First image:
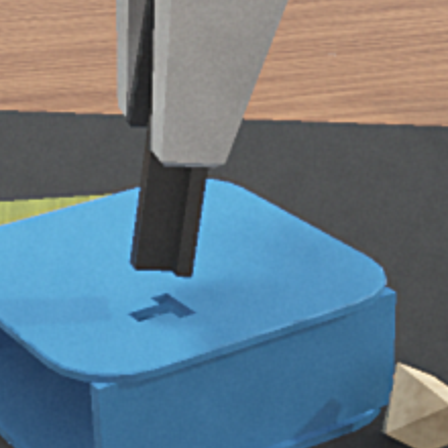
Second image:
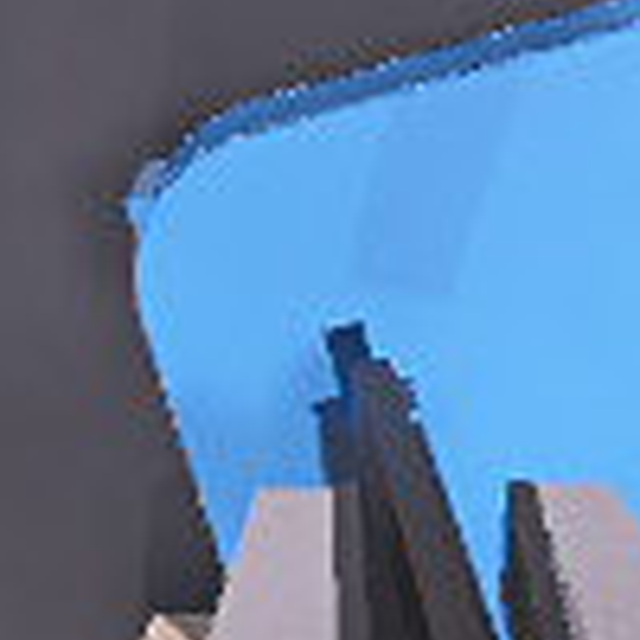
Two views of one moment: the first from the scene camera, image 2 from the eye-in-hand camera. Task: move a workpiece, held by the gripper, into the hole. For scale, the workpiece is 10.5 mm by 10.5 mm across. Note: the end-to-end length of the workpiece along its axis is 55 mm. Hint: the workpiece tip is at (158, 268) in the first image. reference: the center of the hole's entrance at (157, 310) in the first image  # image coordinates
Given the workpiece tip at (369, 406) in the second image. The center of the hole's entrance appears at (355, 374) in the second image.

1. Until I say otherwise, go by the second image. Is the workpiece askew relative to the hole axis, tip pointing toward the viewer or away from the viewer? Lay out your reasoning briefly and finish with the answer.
Tip at (369, 406)
30 mm back along its center line: (424, 587)
If it were straight, that would be at (394, 522)
The difference has a component of 74.0 px away from the viewer
At about 11.33 px/mm, that's 74.0 / 11.33 = 6.5 mm
Its tail end leans asin(6.5 / 30) = 13° that way, so its tip points toward the viewer
Final answer: Toward

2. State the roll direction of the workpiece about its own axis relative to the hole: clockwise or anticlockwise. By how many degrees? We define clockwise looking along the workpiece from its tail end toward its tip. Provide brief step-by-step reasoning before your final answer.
Across its tip, its midline runs from (317, 409) to (421, 402)
Matched to the hole, that would run from (318, 420) to (420, 391)
So it's rolled about 15° clockwise
Final answer: Clockwise, 15°

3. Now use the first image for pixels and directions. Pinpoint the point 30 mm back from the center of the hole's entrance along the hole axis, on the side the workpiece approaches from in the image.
(150, 165)

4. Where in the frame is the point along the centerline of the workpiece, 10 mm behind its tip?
(165, 218)

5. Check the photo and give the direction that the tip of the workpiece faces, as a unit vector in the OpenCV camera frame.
[-0.11, 0.93, 0.36]

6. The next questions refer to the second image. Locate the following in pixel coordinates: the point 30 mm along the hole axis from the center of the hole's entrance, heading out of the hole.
(376, 476)

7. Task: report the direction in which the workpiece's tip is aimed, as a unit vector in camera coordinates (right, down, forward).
[-0.16, -0.52, 0.84]

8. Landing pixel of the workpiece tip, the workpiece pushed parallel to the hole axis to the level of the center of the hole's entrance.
(364, 381)

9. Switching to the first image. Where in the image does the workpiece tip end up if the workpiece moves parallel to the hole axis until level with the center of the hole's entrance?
(159, 307)
